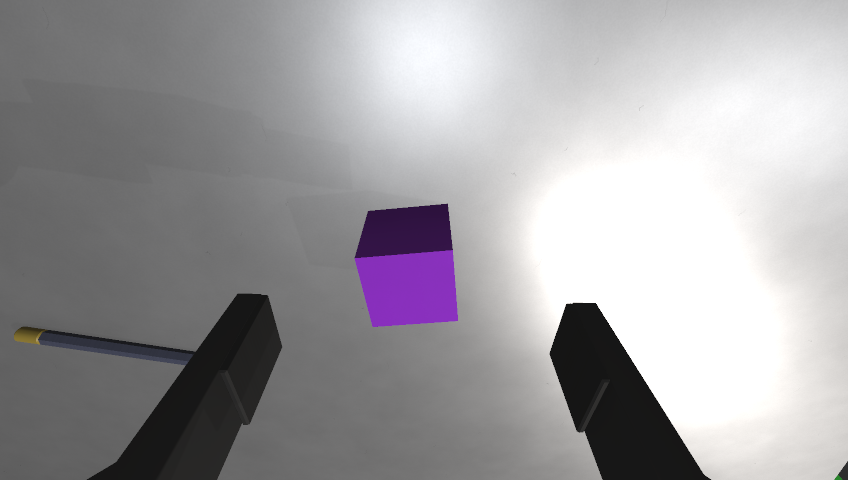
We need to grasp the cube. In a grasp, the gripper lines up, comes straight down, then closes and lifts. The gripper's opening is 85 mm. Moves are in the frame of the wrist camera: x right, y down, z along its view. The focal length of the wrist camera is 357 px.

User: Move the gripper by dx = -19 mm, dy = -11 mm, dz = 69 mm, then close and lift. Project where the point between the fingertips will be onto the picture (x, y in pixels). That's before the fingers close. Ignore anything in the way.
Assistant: [381, 269]

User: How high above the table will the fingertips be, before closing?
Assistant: 25 mm

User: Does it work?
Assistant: Yes

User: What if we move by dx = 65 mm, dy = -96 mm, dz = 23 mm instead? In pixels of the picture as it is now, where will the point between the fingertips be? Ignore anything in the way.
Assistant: [595, 47]

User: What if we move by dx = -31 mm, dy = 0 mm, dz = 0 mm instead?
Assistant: [315, 325]

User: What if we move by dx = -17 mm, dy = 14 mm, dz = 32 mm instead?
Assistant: [374, 342]

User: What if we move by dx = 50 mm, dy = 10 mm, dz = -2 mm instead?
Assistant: [585, 359]

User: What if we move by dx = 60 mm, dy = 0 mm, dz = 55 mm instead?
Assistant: [550, 296]

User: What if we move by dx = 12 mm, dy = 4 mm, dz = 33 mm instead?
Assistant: [449, 316]

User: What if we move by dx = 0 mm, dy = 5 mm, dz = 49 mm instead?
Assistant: [419, 309]
